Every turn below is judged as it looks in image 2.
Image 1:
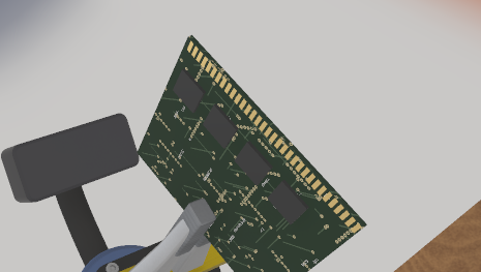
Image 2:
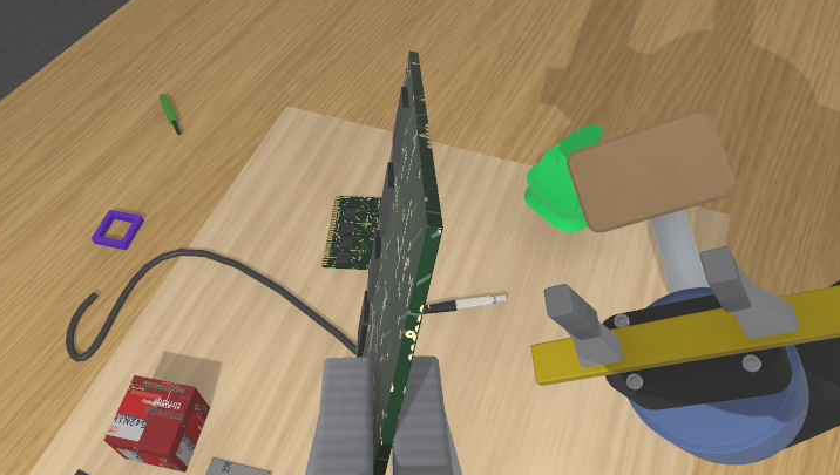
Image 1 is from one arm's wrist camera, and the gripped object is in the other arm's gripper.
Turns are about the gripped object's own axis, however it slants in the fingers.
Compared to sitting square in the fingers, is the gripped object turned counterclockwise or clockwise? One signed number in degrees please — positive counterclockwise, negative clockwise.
-10
